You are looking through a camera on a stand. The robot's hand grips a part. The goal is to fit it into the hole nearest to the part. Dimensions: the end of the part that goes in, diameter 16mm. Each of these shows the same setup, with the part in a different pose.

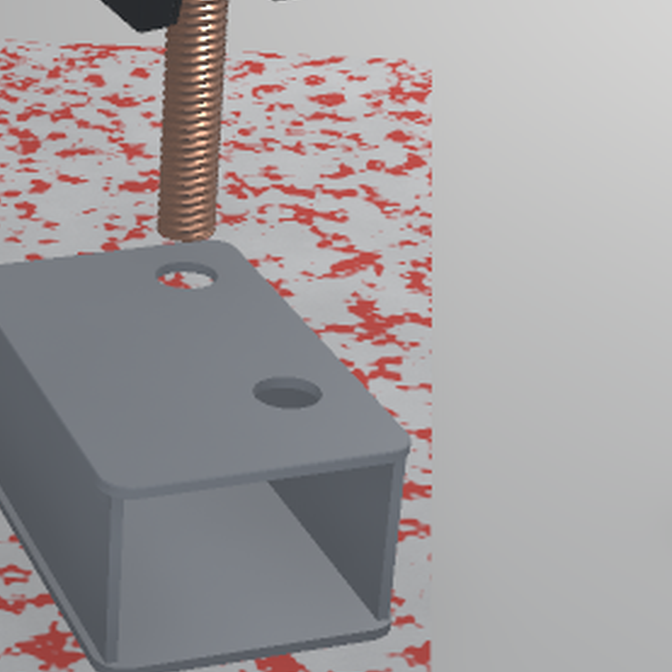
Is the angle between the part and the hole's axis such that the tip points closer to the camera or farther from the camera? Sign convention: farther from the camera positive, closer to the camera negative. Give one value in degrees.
0
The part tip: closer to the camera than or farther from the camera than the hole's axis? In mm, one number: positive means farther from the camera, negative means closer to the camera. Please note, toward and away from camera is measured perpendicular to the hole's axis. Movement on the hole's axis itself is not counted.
4.5

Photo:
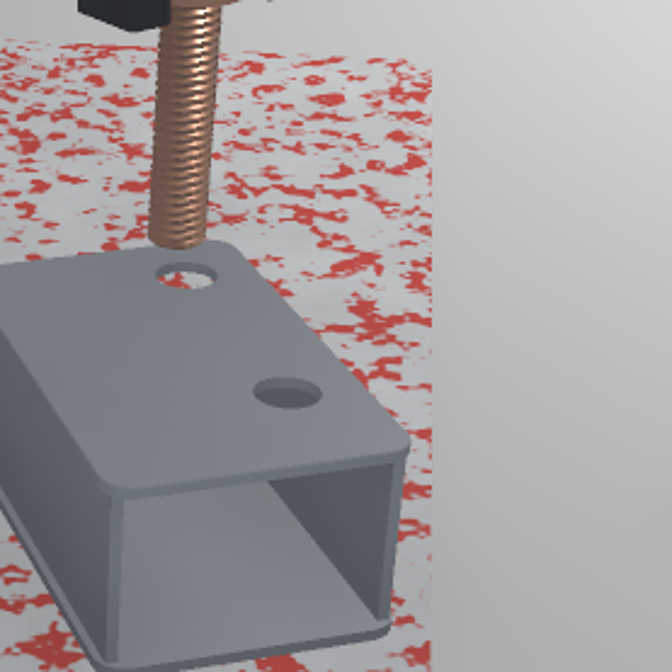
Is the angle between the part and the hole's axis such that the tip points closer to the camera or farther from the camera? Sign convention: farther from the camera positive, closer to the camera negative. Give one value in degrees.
3
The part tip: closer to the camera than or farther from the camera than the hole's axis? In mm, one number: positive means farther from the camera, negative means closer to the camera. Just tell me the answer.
2.9

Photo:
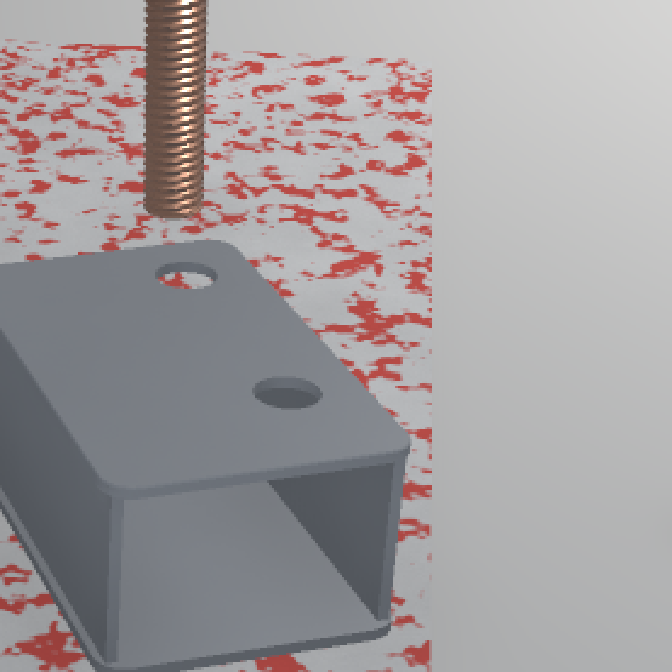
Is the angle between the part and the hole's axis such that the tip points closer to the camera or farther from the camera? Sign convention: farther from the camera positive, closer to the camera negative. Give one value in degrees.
1
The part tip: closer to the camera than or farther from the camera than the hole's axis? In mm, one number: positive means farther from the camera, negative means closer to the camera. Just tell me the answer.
-2.9

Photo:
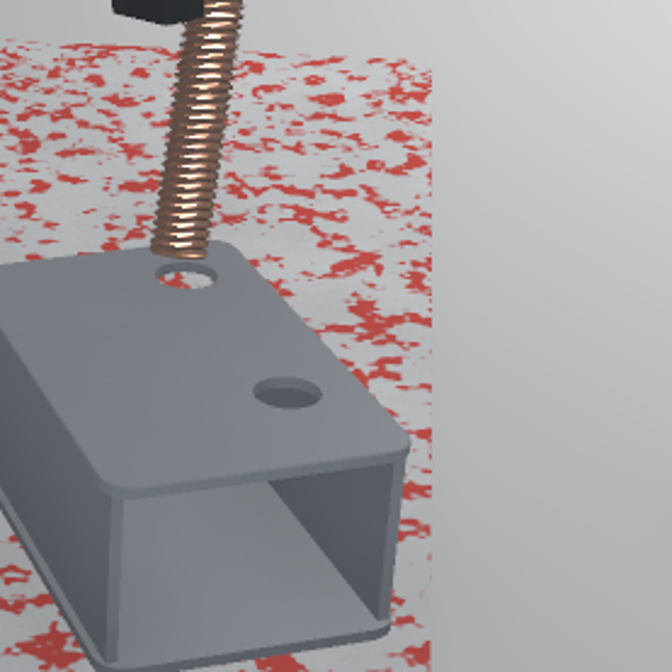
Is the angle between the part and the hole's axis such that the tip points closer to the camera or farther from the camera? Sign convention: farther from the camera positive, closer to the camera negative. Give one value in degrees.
-14
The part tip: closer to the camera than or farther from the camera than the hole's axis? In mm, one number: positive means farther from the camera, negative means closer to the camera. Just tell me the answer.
-3.9

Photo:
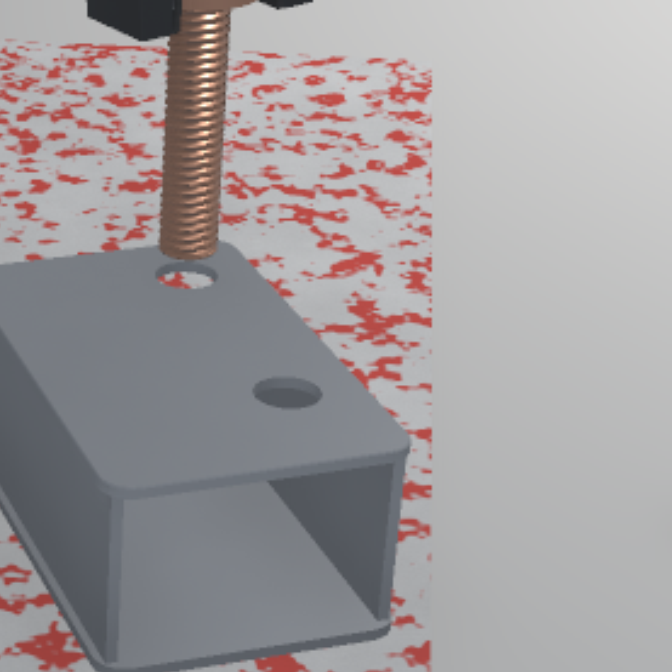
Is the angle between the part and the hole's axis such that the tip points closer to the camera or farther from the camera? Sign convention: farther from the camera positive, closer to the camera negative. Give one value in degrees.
0
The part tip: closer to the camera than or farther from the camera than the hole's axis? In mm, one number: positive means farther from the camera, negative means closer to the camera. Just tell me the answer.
0.0

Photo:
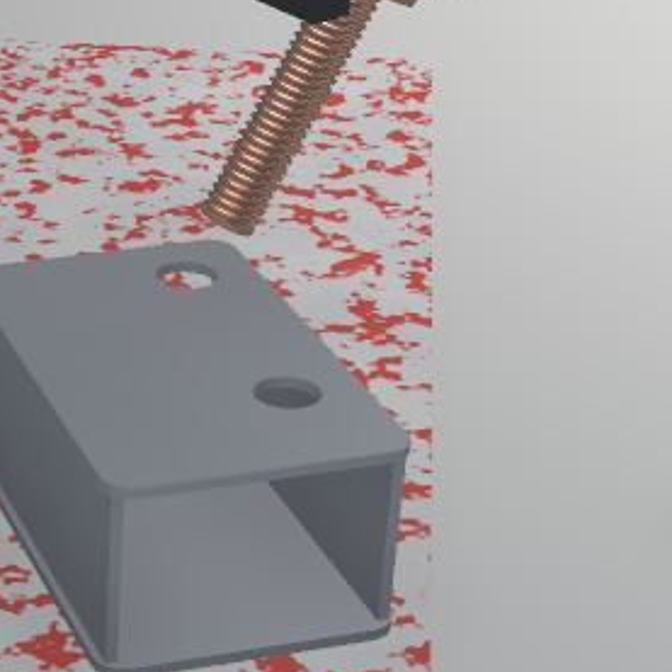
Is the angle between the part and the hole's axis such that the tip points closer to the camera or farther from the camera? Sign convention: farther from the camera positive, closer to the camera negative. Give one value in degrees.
-9
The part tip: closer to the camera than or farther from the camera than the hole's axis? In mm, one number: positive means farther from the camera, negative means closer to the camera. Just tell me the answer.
-2.5

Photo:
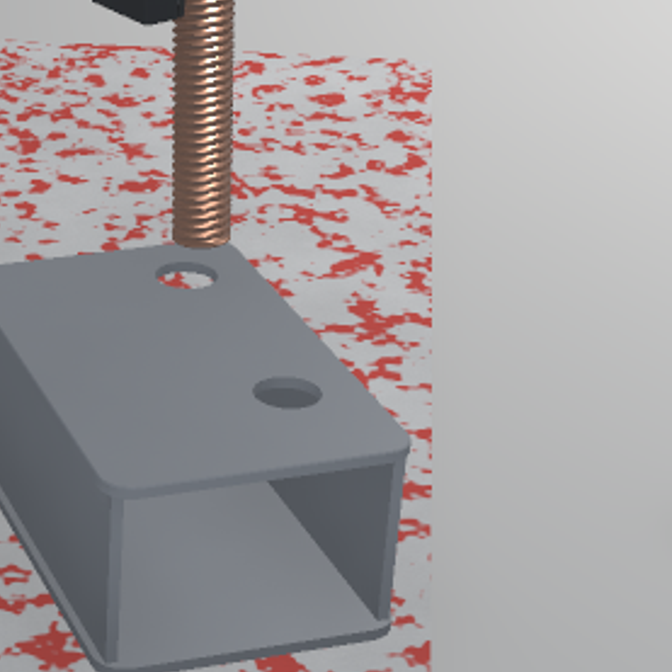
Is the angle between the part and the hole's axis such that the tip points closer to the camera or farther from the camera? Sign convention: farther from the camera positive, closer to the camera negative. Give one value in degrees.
-3
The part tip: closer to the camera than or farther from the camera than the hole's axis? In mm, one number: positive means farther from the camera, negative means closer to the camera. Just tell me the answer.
1.1

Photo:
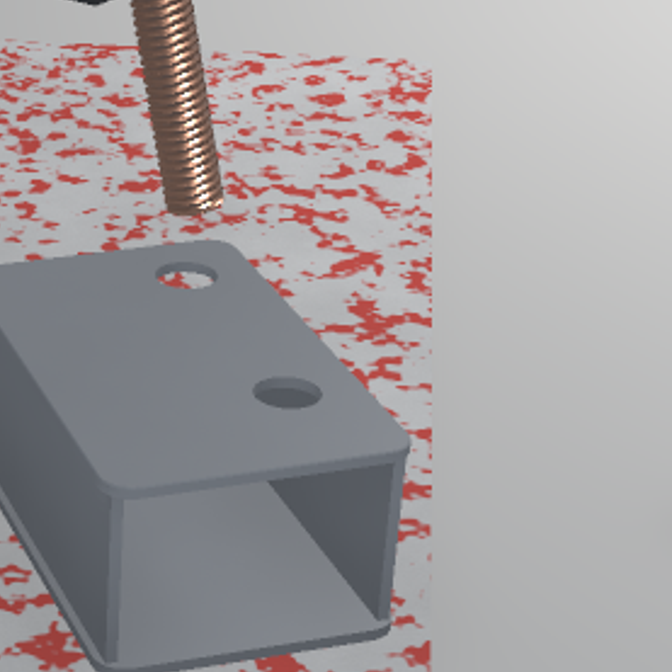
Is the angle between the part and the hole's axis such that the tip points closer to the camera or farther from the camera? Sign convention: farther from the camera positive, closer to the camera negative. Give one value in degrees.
0
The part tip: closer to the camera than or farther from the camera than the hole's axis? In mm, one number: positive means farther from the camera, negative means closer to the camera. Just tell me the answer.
1.1
